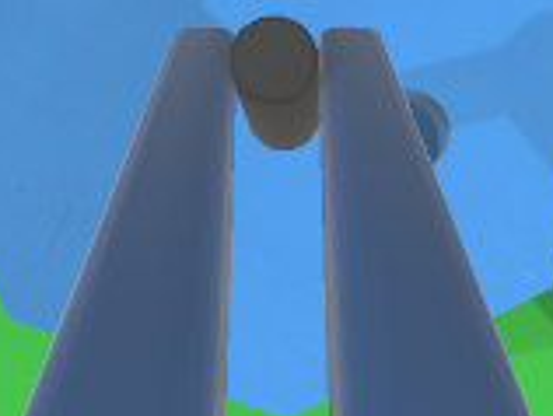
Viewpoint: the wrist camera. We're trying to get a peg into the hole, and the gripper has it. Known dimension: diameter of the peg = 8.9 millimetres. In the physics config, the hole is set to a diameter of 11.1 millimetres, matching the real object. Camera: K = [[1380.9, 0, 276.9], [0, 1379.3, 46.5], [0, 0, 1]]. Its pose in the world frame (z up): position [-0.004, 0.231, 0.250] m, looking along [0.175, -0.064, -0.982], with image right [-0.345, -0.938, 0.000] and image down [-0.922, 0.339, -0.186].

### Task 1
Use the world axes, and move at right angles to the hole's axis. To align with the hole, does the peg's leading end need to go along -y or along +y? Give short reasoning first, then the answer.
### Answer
Move right ≈ 16.3 mm, along [-0.35, -0.94, 0.00]
Move down in the image ≈ 0.1 mm, along [-0.94, 0.35, 0.00]
y: 16.3 × -0.94 + 0.1 × 0.35 = -15.3 mm
Final answer: -y
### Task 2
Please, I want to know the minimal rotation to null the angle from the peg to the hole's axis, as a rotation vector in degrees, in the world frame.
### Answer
[1, -2, 0]
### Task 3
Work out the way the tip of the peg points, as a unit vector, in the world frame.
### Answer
[-0.04, -0.02, -1.00]
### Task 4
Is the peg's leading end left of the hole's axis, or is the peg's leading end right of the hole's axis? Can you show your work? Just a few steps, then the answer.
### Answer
Tip at (283, 115), hole at (407, 131)
Gap along the axis ≈ 15.1 mm
Pushed straight in, it lands at (283, 130)
Its miss has a component of 124.3 px left
Scale that way ≈ 7.61 px/mm
Offset = 124.3 / 7.61 = 16.3 mm
Final answer: Left
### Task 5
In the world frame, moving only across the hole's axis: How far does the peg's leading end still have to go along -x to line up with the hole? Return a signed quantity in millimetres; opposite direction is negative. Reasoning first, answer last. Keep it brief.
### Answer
Move right ≈ 16.3 mm, along [-0.35, -0.94, 0.00]
Move down in the image ≈ 0.1 mm, along [-0.94, 0.35, 0.00]
x: 16.3 × -0.35 + 0.1 × -0.94 = -5.8 mm
Final answer: 5.8
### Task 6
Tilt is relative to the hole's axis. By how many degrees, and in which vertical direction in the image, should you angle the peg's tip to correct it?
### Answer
2° up
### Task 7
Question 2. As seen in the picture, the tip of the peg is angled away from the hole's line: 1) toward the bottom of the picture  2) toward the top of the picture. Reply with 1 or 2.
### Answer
1
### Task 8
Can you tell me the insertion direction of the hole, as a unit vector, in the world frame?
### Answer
[0.00, 0.00, -1.00]
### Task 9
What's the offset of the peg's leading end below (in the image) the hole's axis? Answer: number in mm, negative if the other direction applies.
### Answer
-0.1
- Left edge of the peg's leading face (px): (251, 115)
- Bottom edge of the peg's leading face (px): (283, 147)
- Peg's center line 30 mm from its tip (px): (274, 64)
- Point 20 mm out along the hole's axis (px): (423, 109)
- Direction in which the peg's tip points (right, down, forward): [0.04, 0.22, 0.98]
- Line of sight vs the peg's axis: 10 degrees
